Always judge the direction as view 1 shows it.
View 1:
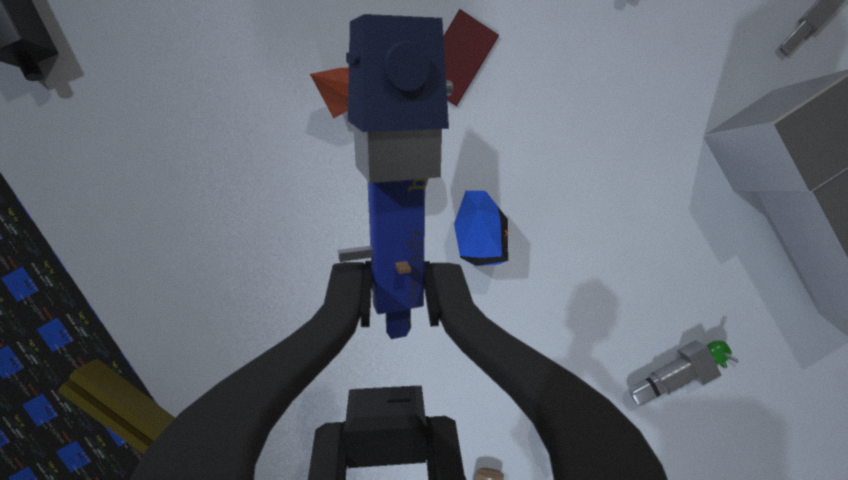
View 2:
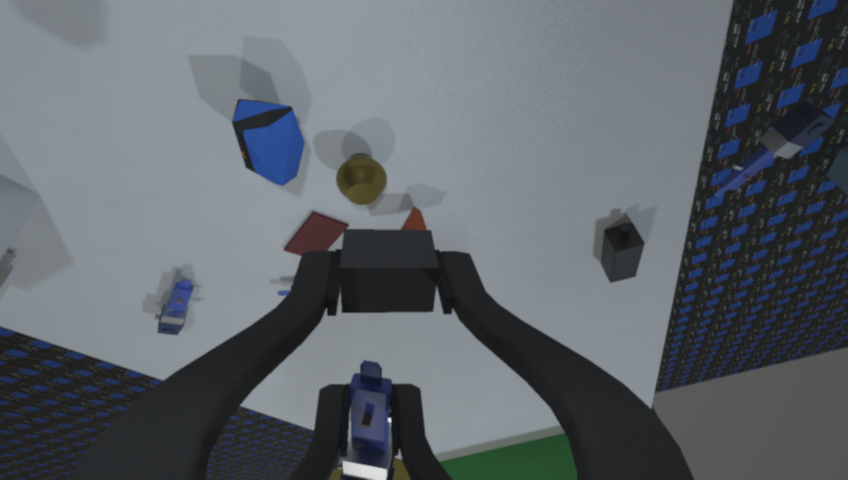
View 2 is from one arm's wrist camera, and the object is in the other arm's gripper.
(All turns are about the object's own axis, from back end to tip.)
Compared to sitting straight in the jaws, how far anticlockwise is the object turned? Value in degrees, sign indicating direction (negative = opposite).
+14
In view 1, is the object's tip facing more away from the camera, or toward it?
Away
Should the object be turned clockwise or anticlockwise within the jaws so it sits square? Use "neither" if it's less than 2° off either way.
Clockwise
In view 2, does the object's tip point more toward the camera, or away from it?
Toward
